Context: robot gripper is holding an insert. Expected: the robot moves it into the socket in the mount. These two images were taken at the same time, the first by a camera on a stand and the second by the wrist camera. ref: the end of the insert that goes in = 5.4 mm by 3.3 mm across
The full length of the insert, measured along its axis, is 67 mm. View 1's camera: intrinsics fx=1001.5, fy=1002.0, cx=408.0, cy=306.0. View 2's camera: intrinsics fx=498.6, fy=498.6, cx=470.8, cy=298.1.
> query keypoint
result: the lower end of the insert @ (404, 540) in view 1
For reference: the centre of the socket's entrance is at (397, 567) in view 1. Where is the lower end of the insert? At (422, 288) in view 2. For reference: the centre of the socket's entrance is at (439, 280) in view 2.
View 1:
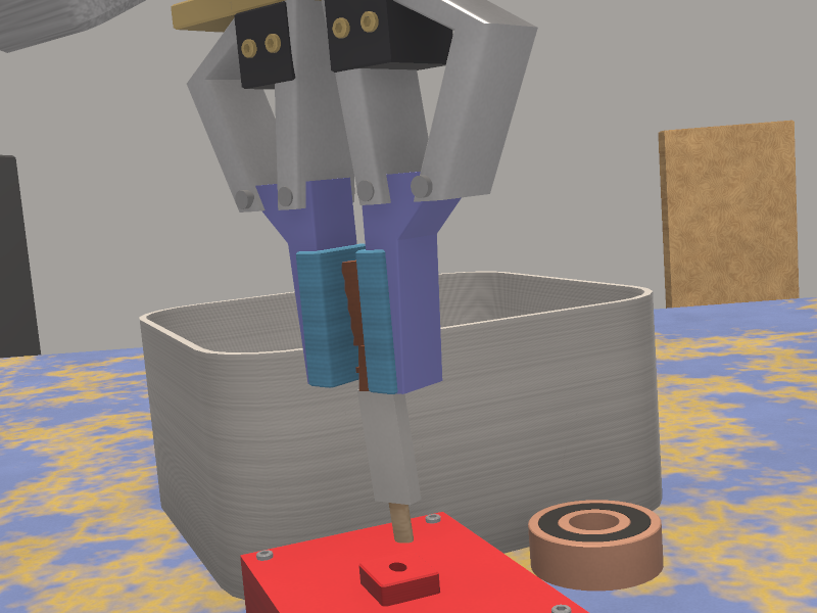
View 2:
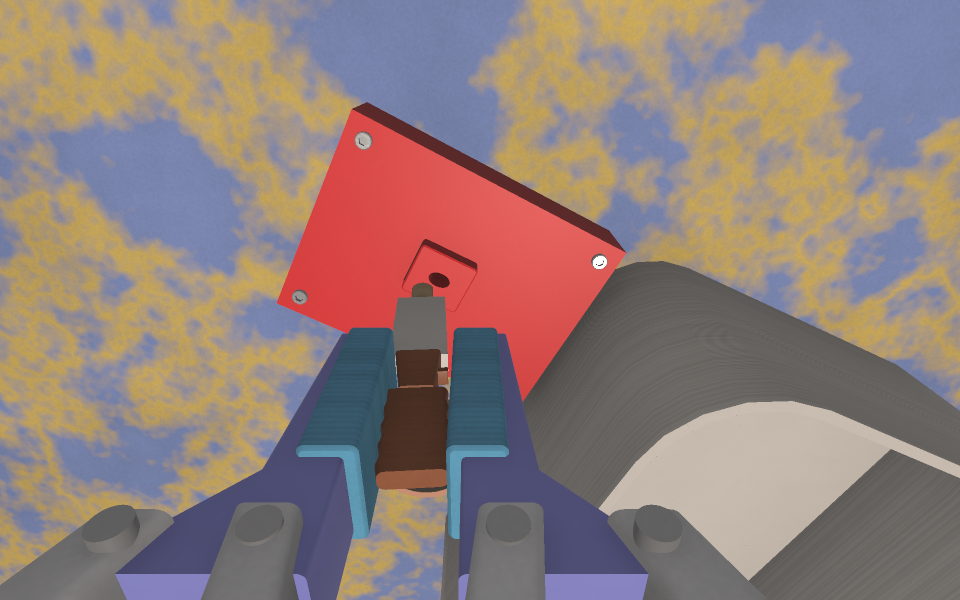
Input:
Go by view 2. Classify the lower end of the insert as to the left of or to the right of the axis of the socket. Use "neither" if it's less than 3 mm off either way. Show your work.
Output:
Tip at (422, 288), socket at (439, 280)
Gap along the axis ≈ 7.7 mm
Pushed straight in, it lands at (425, 276)
Its miss has a component of 14.4 px to the left
Scale that way ≈ 3.66 px/mm
Offset = 14.4 / 3.66 = 3.9 mm
So: left
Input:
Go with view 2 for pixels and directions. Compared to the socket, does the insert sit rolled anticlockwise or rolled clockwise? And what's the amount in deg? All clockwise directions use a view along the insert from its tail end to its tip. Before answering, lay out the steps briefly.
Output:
Across its tip, its midline runs from (412, 288) to (432, 288)
Matched to the socket, that would run from (413, 284) to (431, 292)
So it's rolled about 27° anticlockwise
So: 27° anticlockwise
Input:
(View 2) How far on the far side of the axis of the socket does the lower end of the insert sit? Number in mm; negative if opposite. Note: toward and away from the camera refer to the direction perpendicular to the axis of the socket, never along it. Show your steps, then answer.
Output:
View 2: tip at (422, 288), socket at (439, 280)
View 1: tip at (404, 540), socket at (397, 567)
Let g be the gap along the axis, d the offset away from view 2's camera, and s the offset to the right in view 2
s ≈ -3.9 mm
In view 2 it looks 2.7 mm out along the axis: 0.41 g + 0.91 d + 0.03 s = 2.7
In view 1 it looks 5.9 mm out along the axis: 0.93 g + 0.22 d + 0.3 s = 5.9
Solving: g = 7.7 mm, d = -0.4 mm
So: -0.4
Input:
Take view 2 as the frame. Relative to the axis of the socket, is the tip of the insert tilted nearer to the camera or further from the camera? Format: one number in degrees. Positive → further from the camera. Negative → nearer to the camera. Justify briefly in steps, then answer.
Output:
Tip at (422, 288)
50 mm back along its center line: (416, 405)
If it were straight, that would be at (395, 412)
The difference has a component of 10.0 px nearer to the camera
At about 4.72 px/mm, that's 10.0 / 4.72 = 2.1 mm
Its tail end leans asin(2.1 / 50) = 2° that way, so its tip points further from the camera
So: +2
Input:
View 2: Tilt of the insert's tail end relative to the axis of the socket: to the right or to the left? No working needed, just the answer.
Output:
right
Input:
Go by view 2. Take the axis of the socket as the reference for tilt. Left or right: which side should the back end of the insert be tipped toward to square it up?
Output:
Left
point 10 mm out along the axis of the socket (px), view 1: (394, 527)
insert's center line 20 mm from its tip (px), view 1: (391, 458)
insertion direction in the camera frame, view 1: [0.08, 0.99, 0.13]
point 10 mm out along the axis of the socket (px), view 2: (436, 296)
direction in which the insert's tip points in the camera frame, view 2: [-0.07, -0.41, 0.91]
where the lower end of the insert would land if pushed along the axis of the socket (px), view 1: (406, 571)
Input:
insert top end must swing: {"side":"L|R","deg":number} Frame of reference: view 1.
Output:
{"side":"R","deg":4}
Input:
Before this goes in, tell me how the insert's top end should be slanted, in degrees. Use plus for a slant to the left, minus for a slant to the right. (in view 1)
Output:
-4°
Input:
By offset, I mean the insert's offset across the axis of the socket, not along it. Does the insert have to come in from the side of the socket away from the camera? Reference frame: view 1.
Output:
No
